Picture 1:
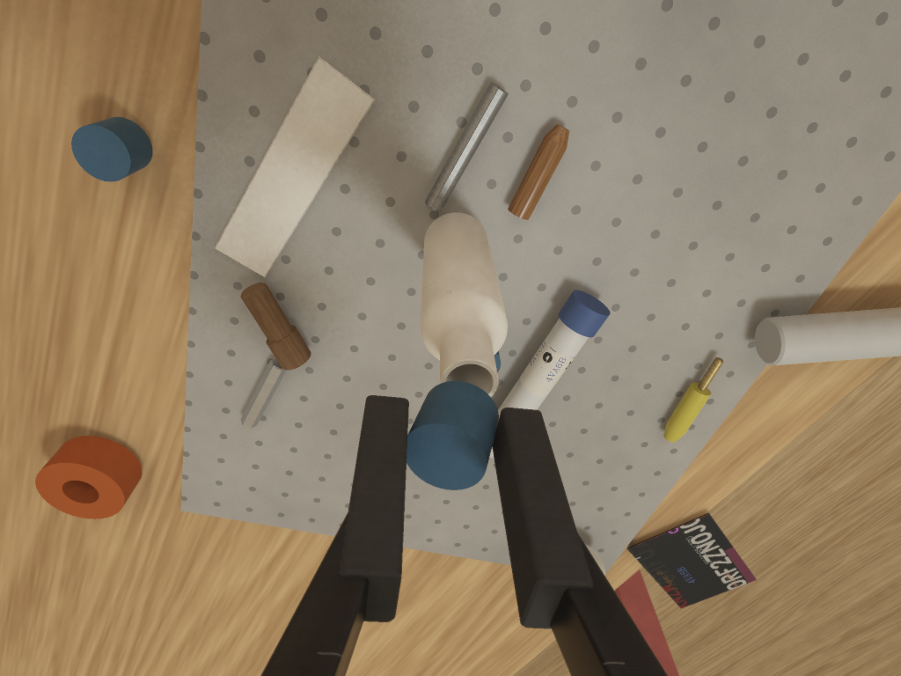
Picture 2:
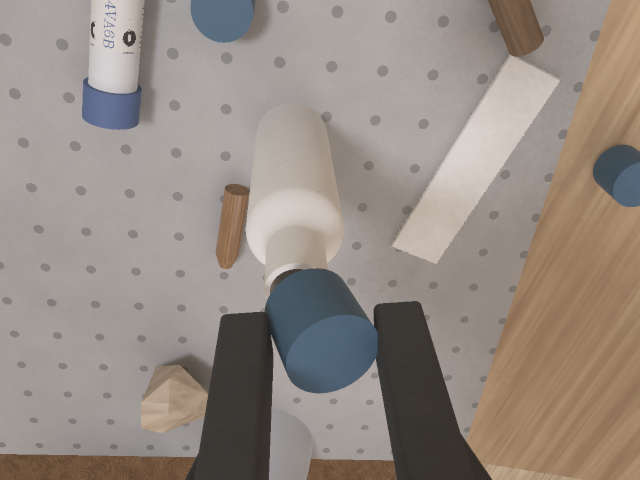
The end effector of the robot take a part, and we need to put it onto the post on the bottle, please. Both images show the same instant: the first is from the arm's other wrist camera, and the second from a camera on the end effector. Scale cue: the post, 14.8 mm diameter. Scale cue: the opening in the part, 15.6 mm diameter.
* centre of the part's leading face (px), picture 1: (461, 412)
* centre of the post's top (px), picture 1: (469, 383)
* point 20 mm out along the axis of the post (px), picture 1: (474, 439)
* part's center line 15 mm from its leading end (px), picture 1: (445, 454)
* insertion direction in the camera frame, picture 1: [-0.03, -0.53, 0.85]
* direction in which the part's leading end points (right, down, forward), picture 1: [0.24, -0.48, 0.84]
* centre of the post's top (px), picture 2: (297, 291)
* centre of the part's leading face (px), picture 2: (307, 305)
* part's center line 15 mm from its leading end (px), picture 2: (331, 351)
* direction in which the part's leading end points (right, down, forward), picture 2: [-0.32, -0.47, 0.82]
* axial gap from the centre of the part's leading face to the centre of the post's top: 8.4 mm
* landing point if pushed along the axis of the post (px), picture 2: (305, 281)
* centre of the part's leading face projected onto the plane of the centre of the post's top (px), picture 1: (459, 390)
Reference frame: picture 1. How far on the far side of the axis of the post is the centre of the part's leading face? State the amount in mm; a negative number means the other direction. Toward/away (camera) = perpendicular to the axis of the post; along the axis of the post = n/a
1.9
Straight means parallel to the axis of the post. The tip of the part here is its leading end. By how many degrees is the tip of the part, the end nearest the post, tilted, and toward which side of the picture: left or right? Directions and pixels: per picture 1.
15° to the right
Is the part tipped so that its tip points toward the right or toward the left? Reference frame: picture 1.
Its tip points toward the right.
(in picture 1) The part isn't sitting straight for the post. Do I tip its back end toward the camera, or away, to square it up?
Away
